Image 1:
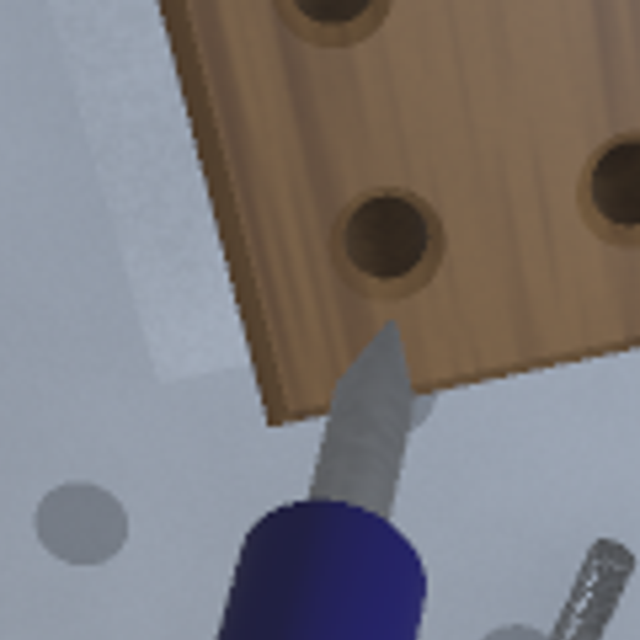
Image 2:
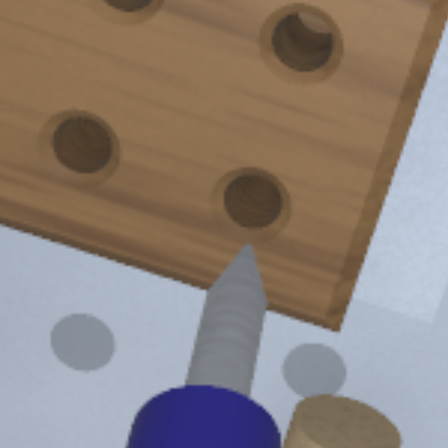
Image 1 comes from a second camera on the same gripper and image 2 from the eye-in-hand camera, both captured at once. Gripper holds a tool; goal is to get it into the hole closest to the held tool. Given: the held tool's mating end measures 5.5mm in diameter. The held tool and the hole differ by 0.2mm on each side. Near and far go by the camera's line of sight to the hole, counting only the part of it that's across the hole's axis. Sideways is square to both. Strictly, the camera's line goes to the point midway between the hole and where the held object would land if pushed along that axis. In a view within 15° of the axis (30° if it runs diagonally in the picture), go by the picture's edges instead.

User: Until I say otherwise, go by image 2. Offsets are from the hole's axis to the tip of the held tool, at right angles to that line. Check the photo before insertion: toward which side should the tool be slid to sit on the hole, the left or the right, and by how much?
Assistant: The left, 2 mm
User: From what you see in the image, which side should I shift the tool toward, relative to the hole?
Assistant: The left
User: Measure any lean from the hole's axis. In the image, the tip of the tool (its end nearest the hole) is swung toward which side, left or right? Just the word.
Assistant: left
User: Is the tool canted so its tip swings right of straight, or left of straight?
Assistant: Left
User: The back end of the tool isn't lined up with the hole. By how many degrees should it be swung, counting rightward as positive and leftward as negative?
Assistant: -8°
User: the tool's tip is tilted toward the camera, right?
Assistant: yes
